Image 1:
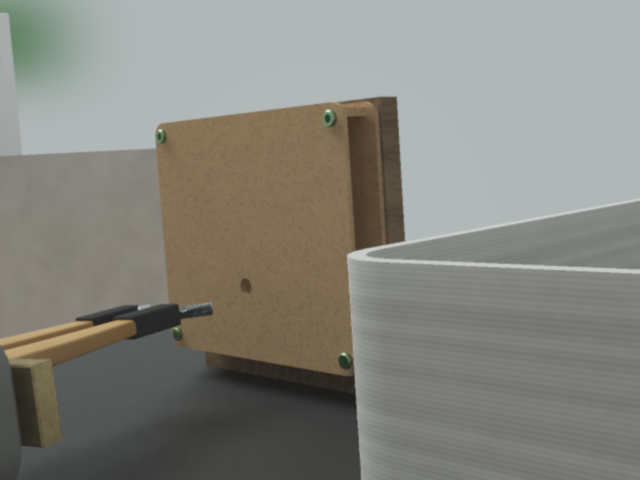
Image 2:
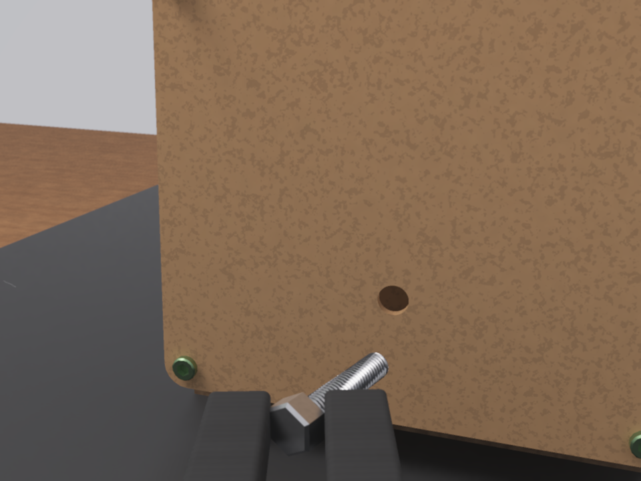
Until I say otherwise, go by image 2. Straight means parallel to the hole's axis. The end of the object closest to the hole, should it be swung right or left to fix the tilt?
It should be swung left.
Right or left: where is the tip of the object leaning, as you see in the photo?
right
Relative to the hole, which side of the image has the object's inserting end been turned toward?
Right
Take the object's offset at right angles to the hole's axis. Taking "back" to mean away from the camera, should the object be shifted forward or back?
forward
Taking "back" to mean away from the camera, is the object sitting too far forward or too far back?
too far back
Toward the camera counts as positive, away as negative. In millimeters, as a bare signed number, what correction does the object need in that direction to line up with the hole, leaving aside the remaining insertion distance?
5.6
